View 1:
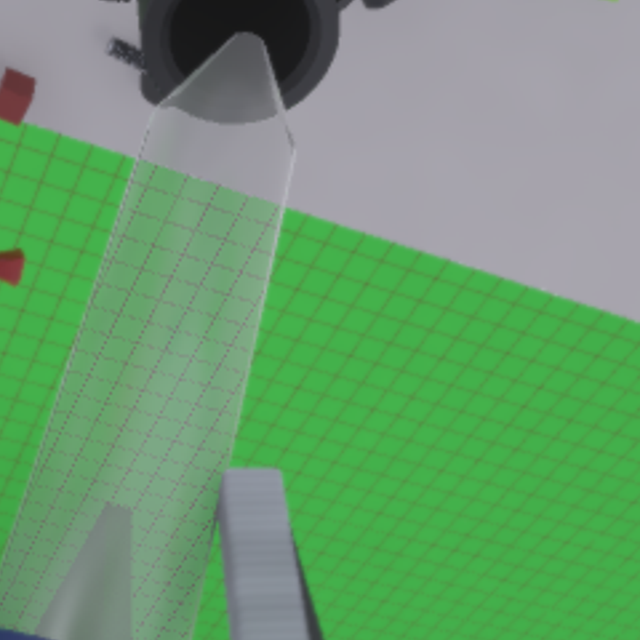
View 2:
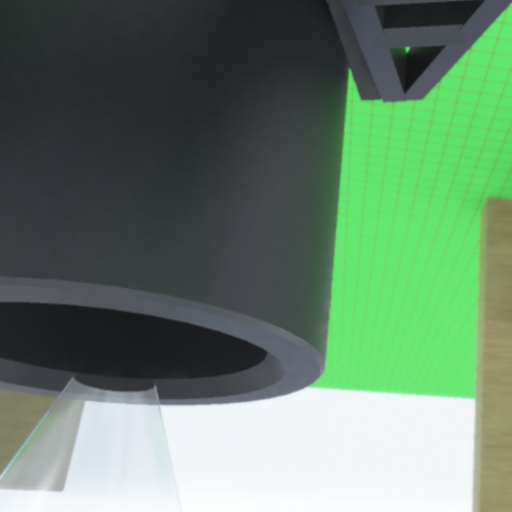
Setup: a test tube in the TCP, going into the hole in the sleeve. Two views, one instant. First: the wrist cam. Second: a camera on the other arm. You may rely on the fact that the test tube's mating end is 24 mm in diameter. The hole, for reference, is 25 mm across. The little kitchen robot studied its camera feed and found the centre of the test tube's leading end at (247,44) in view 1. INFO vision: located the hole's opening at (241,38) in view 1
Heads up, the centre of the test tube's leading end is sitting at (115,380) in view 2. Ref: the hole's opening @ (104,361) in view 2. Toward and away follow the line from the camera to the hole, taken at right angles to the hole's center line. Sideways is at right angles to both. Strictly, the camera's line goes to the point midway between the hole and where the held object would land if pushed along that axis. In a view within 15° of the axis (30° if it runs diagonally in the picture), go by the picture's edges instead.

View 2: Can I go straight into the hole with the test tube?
Not yet. Tilt the test tube's back end 28 degrees closer to the camera, pivoting on its tip. Shift the test tube 1.0 mm left. Then push it straight in.
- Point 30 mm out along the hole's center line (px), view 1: (267,126)
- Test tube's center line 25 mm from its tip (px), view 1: (216,158)
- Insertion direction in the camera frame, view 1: [-0.06, -0.54, 0.84]
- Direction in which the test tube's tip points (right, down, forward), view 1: [0.25, -0.78, 0.57]
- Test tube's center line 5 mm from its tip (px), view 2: (102,441)
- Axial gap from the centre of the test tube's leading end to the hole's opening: 1.5 mm
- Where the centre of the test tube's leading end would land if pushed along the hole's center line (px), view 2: (119,361)
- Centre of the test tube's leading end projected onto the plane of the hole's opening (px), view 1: (246,40)
